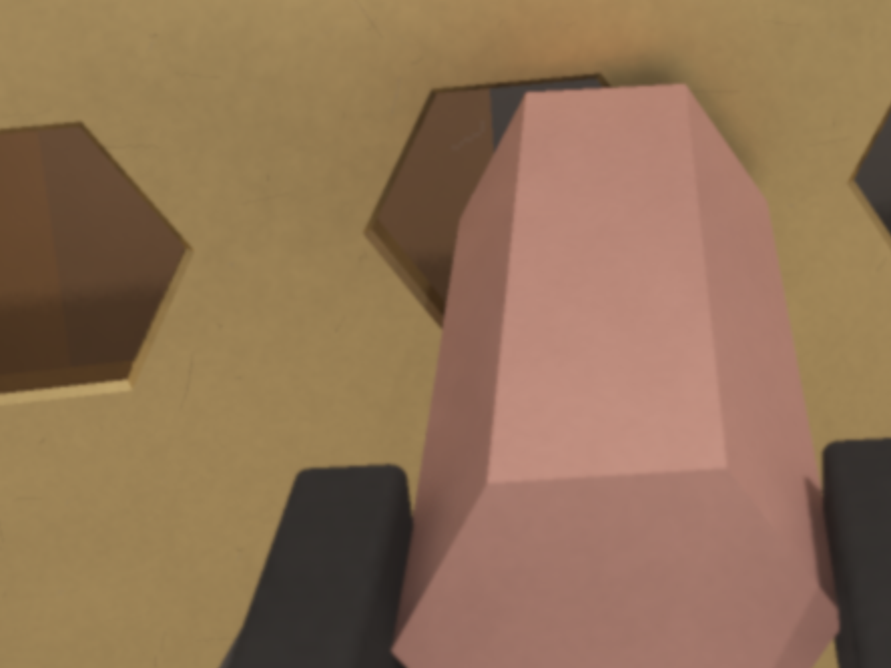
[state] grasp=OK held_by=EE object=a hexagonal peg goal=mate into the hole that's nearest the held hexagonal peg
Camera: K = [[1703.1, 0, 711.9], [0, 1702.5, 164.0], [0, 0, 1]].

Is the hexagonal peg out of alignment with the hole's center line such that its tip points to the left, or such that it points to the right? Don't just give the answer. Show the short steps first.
Tip at (614, 210)
50 mm back along its center line: (618, 564)
If it were straight, that would be at (697, 495)
The difference has a component of 92.1 px to the left
At about 15.38 px/mm, that's 92.1 / 15.38 = 6.0 mm
Its tail end leans asin(6.0 / 50) = 7° that way, so its tip points to the right
Final answer: right
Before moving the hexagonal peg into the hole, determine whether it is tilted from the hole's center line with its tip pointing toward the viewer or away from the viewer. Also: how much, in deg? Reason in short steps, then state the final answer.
Tip at (614, 210)
50 mm back along its center line: (618, 564)
If it were straight, that would be at (697, 495)
The difference has a component of 52.5 px away from the viewer
At about 13.07 px/mm, that's 52.5 / 13.07 = 4.0 mm
Its tail end leans asin(4.0 / 50) = 5° that way, so its tip points toward the viewer
Final answer: toward, 5°
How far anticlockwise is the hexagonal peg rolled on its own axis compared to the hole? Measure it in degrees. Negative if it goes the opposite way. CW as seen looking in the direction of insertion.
0
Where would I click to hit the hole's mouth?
(529, 216)
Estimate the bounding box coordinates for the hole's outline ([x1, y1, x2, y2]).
[379, 83, 674, 343]
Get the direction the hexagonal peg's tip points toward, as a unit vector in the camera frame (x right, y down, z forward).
[-0.06, -0.44, 0.90]
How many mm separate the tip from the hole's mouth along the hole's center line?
2.1 mm
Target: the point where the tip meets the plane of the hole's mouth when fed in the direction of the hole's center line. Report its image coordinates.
(611, 201)
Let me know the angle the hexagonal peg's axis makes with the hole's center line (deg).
8°
